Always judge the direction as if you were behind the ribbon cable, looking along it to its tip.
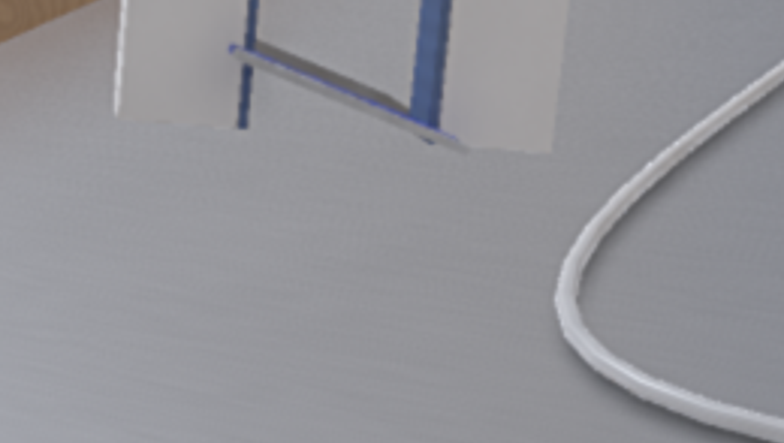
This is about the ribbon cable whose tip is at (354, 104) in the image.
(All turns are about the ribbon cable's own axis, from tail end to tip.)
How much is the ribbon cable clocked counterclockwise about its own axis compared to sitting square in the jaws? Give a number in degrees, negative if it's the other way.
18
